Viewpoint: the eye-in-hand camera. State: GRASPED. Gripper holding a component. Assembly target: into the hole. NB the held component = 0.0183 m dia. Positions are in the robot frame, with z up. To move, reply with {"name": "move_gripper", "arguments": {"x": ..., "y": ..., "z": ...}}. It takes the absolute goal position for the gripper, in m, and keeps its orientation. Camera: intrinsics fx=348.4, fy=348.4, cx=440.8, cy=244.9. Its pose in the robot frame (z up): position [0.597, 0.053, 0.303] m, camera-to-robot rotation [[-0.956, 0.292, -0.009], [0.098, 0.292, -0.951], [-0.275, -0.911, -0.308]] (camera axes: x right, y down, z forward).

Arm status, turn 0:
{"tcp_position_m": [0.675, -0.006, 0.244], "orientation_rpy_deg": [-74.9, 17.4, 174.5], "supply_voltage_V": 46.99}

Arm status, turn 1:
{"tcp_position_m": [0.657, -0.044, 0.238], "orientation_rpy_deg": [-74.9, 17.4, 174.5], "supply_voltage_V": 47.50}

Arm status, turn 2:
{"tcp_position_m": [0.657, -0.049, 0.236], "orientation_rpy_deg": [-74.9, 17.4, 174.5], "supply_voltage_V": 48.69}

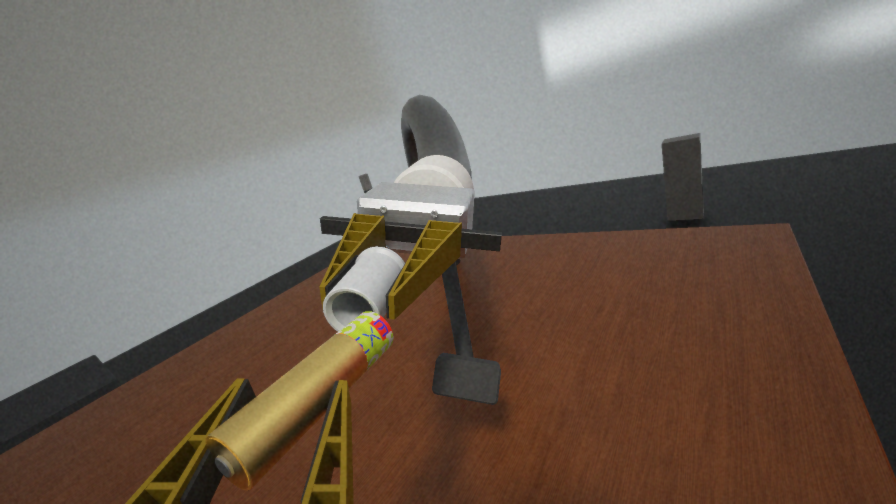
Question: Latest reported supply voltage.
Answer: 48.69 V
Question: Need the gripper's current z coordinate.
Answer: 0.236 m
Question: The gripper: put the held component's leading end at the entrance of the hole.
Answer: {"name": "move_gripper", "arguments": {"x": 0.666, "y": -0.055, "z": 0.244}}
